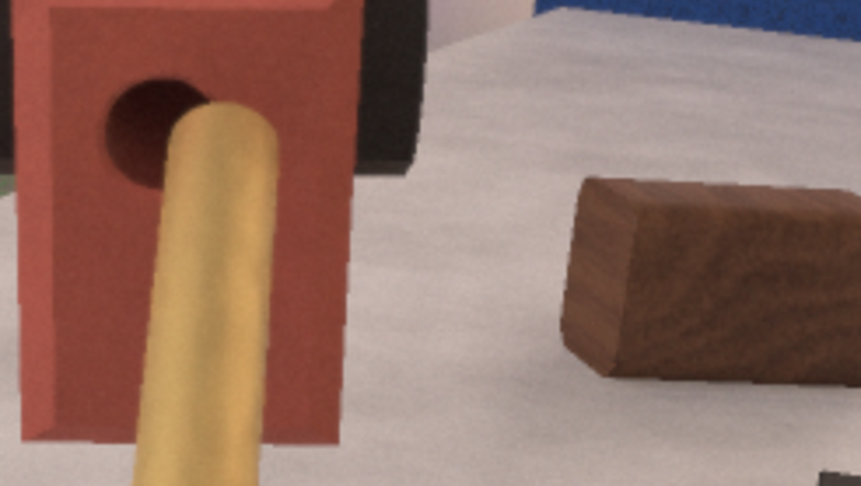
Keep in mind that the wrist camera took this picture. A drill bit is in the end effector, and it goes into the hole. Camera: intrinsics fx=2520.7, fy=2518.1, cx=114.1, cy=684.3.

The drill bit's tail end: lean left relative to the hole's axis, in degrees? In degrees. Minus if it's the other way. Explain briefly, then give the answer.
Leading end at [224, 142]
20 mm back along its center line: [203, 386]
If it were straight, that would be at [232, 286]
The difference has a component of 31.0 px left
At about 20.49 px/mm, that's 31.0 / 20.49 = 1.5 mm
Its tail end leans asin(1.5 / 20) = 4° that way, so its leading end points right
=> 4
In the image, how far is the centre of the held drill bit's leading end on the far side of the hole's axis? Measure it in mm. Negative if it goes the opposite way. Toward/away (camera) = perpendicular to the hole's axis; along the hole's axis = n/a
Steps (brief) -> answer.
Leading end at [224, 142], hole at [162, 137]
Gap along the axis ≈ 2.7 mm
Pushed straight in, it lands at [223, 125]
Its miss has a component of 9.9 px to the near side
Scale that way ≈ 17.26 px/mm
Offset = 9.9 / 17.26 = 0.6 mm
=> -0.6
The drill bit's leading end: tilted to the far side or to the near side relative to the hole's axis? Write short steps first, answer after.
If it were straight, the drill bit would be seen about 20° from end-on
It's seen about 37° from end-on
Its tail end leans 37 - 20 = 17° to the far side, so its leading end points to the near side
=> near side
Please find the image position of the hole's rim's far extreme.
[164, 192]
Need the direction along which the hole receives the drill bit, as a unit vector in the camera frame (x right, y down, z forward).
[0.02, -0.53, 0.85]
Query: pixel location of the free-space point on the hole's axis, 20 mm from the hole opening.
[162, 277]
